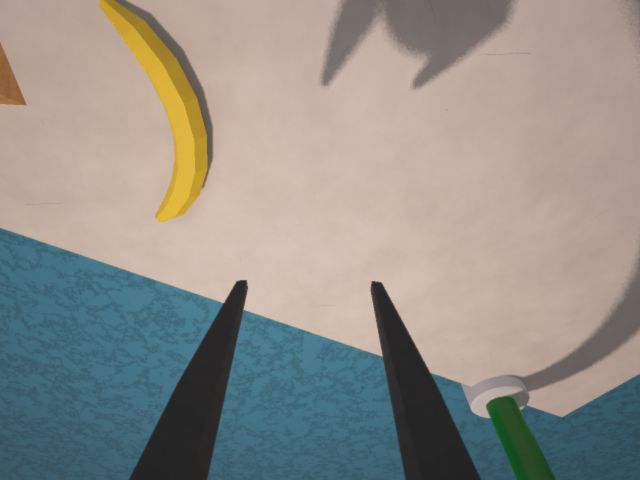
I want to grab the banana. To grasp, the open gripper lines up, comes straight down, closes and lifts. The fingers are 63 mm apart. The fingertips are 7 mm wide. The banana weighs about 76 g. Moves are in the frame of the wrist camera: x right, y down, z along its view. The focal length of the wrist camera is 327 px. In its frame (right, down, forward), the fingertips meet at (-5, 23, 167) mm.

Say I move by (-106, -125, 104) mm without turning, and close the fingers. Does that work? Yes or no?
Yes

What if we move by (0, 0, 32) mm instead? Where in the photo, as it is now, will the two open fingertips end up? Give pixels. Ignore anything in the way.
(259, 276) and (362, 277)

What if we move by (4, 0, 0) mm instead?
(254, 283) and (378, 285)
